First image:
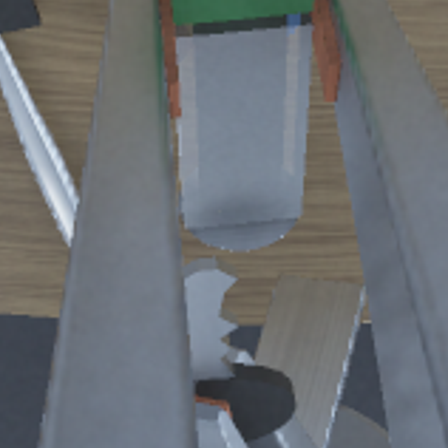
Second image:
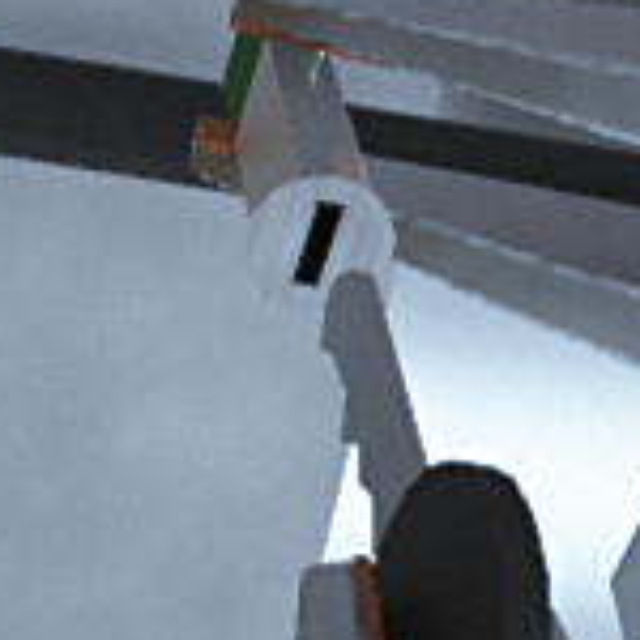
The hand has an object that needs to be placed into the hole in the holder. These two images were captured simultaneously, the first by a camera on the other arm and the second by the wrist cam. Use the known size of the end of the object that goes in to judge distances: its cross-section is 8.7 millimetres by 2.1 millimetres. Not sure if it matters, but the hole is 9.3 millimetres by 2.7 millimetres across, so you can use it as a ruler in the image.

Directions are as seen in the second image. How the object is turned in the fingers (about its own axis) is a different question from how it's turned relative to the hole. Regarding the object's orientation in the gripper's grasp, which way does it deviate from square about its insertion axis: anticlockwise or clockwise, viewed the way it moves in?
Clockwise
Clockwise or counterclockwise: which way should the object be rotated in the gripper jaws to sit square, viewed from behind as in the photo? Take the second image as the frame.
Counterclockwise
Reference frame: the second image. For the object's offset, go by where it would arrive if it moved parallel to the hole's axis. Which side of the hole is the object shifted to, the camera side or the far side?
The camera side, 4.3 mm.
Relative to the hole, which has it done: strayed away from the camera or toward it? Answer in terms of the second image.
toward
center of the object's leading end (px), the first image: [206, 264]
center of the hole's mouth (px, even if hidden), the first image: [240, 200]
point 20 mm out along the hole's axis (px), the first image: [239, 285]
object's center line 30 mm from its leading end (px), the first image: [209, 366]
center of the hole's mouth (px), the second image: [317, 244]
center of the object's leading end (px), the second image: [340, 294]
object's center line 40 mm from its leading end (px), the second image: [422, 612]
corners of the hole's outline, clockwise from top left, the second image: [318, 199], [345, 204], [317, 287], [290, 282]
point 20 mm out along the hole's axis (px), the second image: [347, 363]
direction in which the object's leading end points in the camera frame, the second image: [-0.07, -0.43, 0.90]
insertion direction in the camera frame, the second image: [-0.07, -0.43, 0.90]
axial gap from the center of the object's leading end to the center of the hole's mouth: 15.8 mm
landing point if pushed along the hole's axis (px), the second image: [317, 204]
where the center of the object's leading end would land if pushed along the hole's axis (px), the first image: [204, 195]
